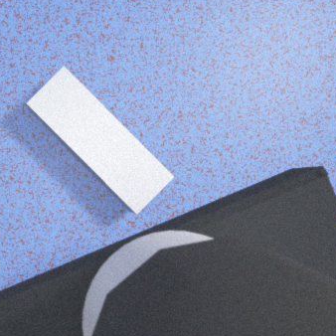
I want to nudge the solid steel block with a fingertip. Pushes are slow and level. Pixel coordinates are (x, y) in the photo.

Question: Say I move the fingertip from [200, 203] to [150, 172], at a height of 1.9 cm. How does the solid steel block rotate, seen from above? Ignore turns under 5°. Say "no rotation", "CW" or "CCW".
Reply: no rotation
